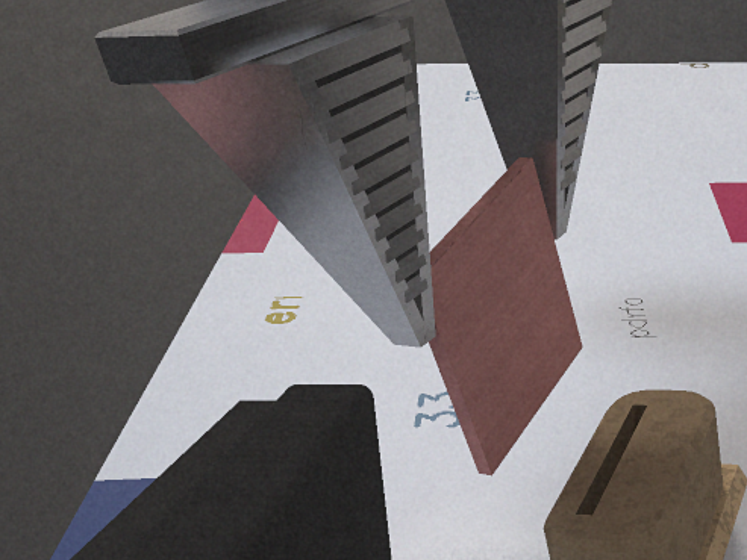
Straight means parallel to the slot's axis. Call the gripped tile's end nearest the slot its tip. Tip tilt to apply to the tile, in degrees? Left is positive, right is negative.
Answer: +4°
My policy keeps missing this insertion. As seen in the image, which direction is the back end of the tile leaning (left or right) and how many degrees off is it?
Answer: Left, 4 degrees
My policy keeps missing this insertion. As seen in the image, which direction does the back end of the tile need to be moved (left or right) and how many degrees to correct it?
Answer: Right, 4 degrees
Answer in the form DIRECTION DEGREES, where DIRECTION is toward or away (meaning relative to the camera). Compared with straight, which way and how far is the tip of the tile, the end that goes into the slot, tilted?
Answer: away 10
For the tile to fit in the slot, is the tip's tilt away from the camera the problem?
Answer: Yes
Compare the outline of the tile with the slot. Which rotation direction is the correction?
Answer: Counterclockwise
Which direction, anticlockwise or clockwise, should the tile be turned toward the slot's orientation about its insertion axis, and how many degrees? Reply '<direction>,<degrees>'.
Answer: anticlockwise,10
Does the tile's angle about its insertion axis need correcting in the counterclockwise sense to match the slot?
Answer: Yes.
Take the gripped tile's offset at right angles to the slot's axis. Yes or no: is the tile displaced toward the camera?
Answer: No
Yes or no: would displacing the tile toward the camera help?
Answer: Yes
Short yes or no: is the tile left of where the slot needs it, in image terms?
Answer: Yes
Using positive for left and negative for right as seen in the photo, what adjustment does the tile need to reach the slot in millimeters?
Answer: -13.8 mm
